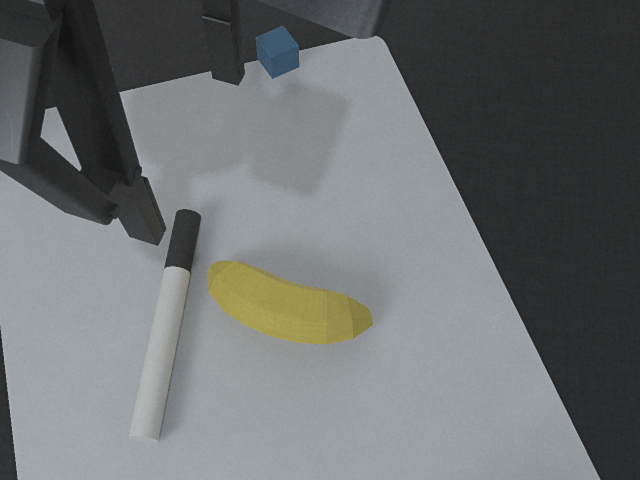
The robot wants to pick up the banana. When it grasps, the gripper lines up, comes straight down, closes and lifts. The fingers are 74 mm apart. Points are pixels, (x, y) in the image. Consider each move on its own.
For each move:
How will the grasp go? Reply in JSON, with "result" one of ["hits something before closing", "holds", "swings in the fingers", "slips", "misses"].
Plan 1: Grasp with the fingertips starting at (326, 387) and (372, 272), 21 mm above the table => {"result": "slips"}
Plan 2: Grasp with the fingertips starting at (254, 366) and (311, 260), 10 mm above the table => {"result": "holds"}
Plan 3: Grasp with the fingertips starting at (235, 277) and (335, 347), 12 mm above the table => {"result": "hits something before closing"}
